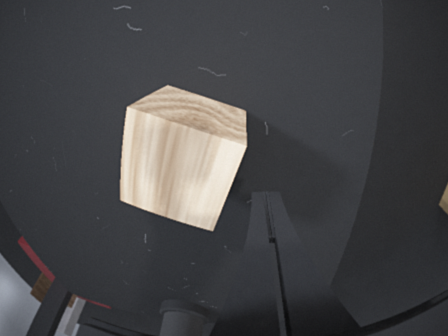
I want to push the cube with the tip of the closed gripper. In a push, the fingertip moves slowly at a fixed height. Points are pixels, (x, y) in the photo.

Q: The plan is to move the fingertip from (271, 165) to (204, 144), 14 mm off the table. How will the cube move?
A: It slides along with almost no turn.
